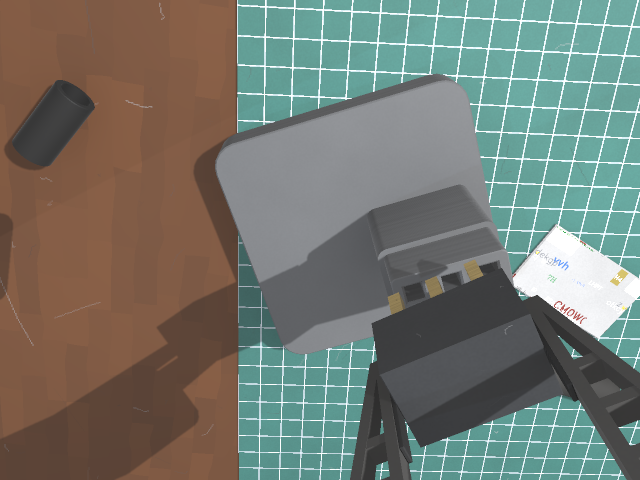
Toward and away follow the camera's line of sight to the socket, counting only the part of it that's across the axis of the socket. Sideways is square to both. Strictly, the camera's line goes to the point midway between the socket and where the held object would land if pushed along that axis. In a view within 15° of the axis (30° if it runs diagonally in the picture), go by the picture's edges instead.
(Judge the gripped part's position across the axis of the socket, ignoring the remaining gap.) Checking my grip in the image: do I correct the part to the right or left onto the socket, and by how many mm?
Right, 4.3 mm
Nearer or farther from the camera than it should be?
nearer
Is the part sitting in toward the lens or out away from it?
in
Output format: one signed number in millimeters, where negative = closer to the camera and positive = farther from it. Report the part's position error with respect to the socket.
-8.5
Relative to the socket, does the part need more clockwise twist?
Yes.
